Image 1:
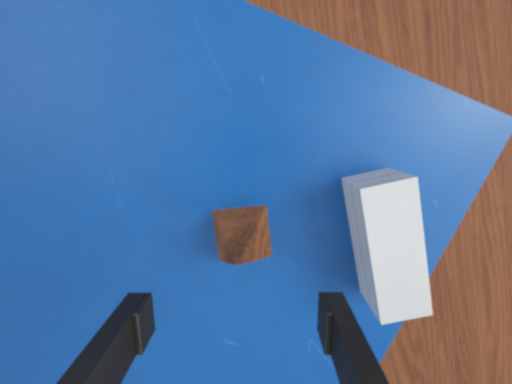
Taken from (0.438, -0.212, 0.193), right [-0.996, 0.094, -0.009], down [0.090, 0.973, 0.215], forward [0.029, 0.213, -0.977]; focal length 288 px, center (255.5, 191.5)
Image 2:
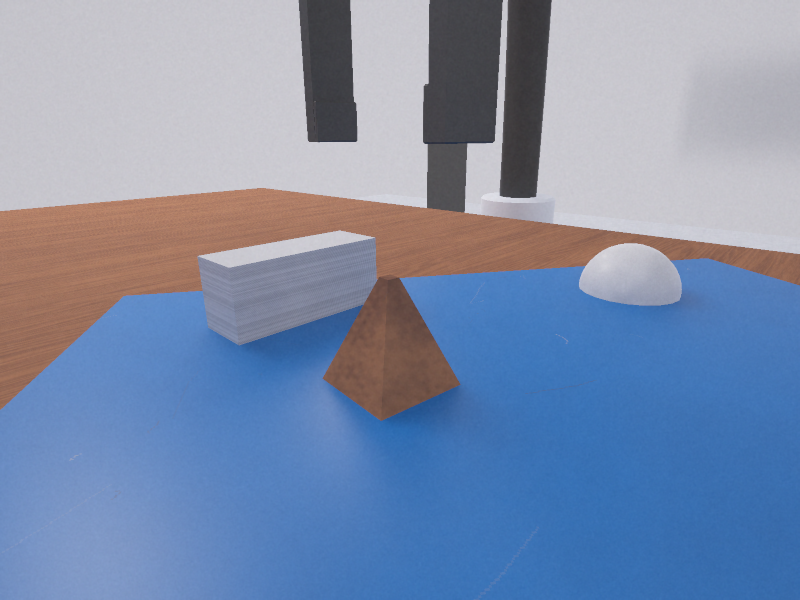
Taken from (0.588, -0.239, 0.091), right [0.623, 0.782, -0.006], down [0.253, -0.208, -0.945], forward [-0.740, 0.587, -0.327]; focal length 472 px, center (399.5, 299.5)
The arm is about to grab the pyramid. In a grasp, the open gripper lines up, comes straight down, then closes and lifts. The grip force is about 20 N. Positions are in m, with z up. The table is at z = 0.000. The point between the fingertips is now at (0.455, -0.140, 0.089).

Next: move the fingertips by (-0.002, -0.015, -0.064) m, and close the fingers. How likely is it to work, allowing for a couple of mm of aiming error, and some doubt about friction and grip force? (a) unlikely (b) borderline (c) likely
b

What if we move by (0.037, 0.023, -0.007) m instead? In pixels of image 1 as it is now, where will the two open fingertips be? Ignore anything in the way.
(89, 352) and (236, 352)

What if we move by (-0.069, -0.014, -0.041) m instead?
(304, 230) and (431, 229)

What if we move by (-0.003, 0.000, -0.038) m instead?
(184, 266) and (309, 266)

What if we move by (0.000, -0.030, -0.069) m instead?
(185, 200) and (293, 199)
